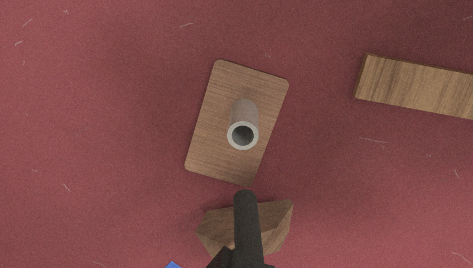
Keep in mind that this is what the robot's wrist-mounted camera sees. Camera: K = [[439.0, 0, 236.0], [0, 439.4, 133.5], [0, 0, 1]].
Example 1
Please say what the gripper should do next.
Tilt the grasped peg's rear end 4° to the left and 2° toward the viewer, pivoting on its leading end. Shift the grasped peg 1.9 mm to the left and 11.3 mm toward the viewer. Then guide it straight in.
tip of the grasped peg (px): [244, 199]
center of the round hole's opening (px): [242, 135]
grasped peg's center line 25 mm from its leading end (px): [248, 244]
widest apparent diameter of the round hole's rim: 22 px
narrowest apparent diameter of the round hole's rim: 20 px
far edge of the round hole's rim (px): [242, 145]
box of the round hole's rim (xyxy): [231, 125, 253, 145]
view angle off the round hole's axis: 24°
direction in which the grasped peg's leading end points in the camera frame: [-0.03, -0.44, 0.90]
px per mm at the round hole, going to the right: 2.4
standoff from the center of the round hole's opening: 31.5 mm
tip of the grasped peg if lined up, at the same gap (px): [240, 171]
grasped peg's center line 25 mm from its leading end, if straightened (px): [243, 242]
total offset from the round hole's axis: 11.5 mm
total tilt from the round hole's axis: 4°
